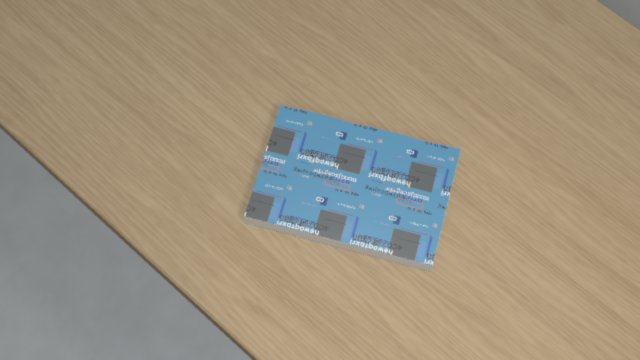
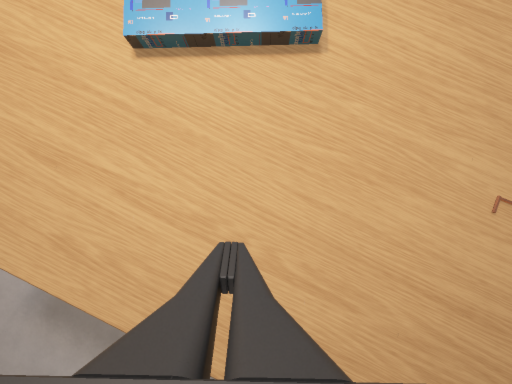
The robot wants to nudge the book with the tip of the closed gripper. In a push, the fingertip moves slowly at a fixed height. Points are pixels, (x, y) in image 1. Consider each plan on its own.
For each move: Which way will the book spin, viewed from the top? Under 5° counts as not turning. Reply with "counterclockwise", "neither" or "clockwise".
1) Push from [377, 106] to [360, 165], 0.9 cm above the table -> neither
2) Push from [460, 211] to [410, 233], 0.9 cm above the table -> clockwise
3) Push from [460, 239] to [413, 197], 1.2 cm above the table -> counterclockwise
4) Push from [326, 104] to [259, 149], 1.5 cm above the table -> counterclockwise
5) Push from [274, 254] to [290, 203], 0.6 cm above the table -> clockwise
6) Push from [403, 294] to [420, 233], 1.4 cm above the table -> counterclockwise
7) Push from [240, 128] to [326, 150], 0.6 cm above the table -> clockwise
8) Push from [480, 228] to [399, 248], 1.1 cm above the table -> clockwise
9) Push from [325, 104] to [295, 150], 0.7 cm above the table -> counterclockwise
